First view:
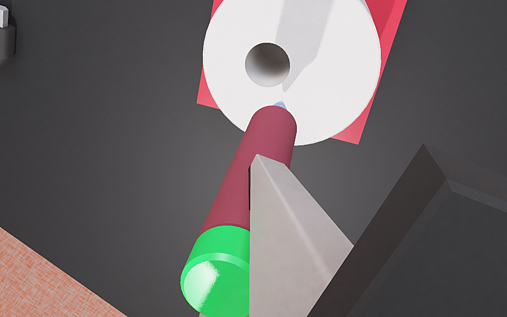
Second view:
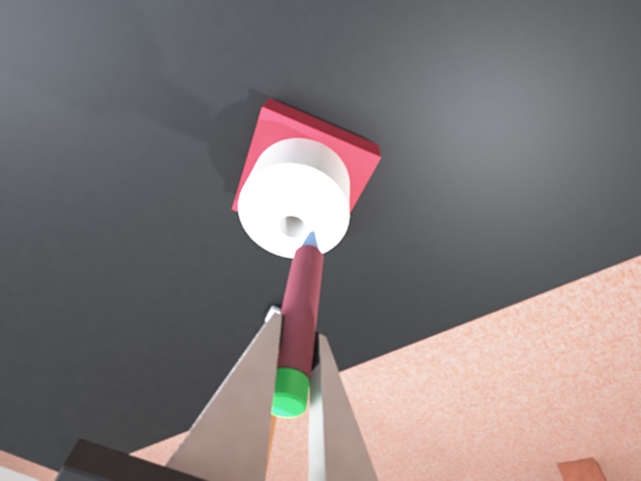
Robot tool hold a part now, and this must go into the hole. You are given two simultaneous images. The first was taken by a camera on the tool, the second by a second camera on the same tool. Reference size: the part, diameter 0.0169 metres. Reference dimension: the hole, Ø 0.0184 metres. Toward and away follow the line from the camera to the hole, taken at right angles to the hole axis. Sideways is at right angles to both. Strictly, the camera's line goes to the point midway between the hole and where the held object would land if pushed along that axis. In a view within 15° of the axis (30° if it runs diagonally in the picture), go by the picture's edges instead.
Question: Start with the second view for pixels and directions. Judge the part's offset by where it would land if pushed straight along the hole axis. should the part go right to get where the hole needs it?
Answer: no
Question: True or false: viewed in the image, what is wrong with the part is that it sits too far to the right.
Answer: True
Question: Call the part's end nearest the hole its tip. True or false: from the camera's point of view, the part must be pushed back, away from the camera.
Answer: True
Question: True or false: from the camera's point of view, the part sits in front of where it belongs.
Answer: True
